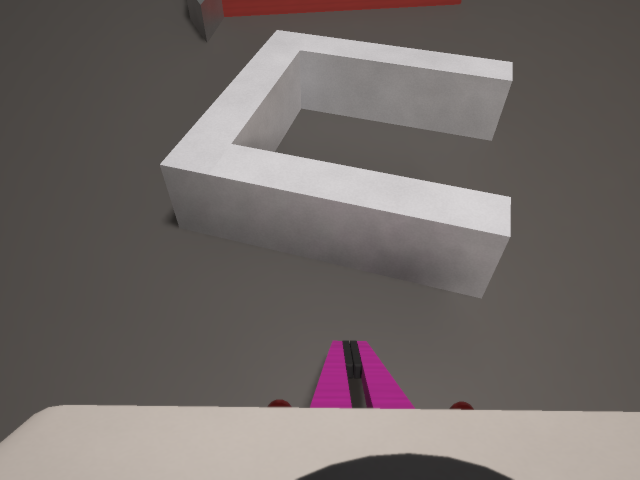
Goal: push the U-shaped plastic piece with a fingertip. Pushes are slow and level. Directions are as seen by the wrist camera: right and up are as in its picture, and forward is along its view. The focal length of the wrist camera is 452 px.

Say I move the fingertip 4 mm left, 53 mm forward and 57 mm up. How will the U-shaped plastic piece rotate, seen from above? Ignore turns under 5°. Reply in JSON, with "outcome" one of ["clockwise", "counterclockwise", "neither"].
{"outcome": "neither"}
